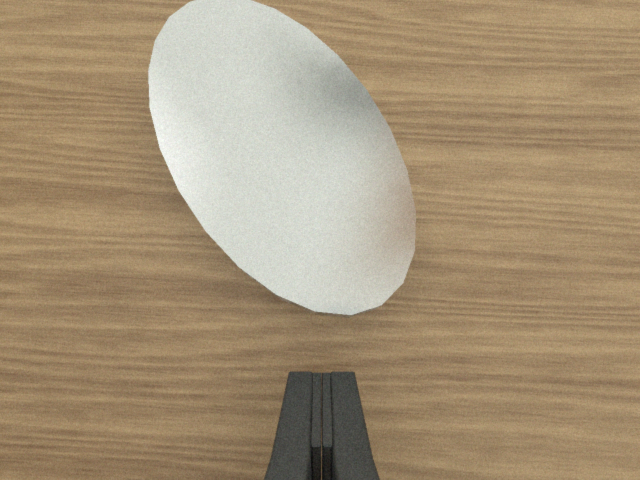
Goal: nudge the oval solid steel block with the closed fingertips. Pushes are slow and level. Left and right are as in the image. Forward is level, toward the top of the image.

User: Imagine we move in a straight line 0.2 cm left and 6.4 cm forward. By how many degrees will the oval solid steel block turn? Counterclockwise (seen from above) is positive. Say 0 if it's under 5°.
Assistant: 12
